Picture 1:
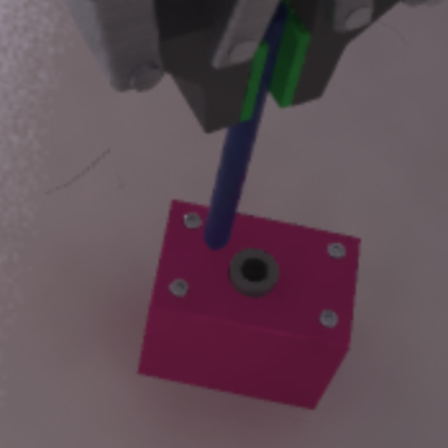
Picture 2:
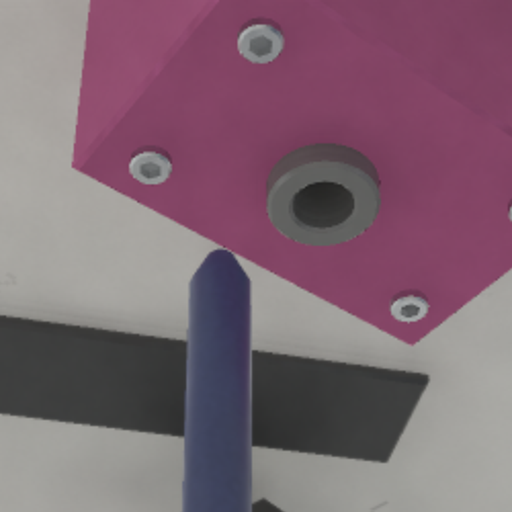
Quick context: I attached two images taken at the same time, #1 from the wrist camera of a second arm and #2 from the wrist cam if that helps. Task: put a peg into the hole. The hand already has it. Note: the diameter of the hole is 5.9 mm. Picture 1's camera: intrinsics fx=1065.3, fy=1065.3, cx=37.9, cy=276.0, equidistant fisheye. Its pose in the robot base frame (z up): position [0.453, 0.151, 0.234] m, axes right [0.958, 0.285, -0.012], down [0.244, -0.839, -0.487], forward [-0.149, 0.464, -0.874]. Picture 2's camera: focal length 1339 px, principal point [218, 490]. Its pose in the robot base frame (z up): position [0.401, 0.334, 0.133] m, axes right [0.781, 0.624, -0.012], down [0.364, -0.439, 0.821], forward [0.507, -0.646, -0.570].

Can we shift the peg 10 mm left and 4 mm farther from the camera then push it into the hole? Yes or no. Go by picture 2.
No. That move goes the wrong way. Shift the peg 10 mm right and 4 mm farther from the camera. Then guide it straight in.
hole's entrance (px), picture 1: [254, 269]
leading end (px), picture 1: [213, 245]
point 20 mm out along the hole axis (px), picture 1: [271, 219]
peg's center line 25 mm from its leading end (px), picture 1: [231, 175]
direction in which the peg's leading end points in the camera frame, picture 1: [0.01, 0.49, 0.87]
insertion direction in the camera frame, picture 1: [0.01, 0.49, 0.87]
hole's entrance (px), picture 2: [323, 207]
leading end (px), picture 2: [220, 259]
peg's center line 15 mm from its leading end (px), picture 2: [218, 391]
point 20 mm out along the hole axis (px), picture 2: [331, 369]
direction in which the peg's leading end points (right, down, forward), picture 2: [0.01, -0.82, 0.57]
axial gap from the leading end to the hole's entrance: 10 mm
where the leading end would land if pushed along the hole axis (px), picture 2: [222, 178]
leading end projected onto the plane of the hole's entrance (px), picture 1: [207, 270]
